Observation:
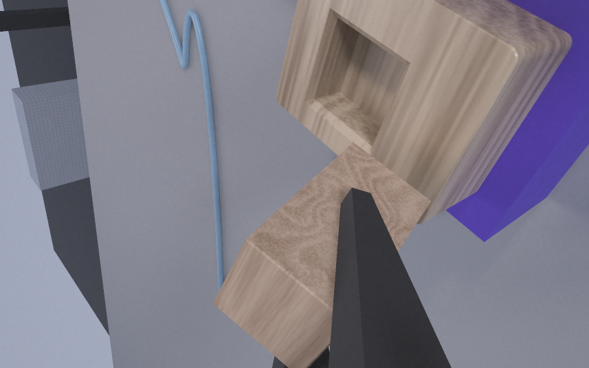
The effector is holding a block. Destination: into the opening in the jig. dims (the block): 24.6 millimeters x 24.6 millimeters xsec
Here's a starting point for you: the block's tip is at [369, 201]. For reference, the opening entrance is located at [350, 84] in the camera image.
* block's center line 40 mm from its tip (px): [293, 290]
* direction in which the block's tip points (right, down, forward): [0.49, -0.48, 0.73]
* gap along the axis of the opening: 9 mm
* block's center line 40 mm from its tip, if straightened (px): [251, 258]
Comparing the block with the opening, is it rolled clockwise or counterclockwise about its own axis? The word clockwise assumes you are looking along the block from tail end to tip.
clockwise
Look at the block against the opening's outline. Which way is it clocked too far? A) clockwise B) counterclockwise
A
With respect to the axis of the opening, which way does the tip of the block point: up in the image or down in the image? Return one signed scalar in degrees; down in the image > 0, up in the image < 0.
-13
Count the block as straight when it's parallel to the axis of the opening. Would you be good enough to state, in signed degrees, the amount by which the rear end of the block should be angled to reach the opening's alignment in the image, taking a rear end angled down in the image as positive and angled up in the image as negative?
-13°
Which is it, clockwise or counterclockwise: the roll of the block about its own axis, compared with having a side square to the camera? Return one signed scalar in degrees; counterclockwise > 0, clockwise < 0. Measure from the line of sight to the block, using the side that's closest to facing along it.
3
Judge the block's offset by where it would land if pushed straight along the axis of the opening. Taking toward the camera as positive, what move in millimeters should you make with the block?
-1 mm
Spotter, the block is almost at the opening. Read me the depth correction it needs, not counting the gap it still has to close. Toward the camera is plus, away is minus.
-1 mm
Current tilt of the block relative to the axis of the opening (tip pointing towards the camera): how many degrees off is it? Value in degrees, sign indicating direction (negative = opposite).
-13
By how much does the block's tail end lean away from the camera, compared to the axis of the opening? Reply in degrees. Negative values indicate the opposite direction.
-13
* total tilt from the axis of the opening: 18°
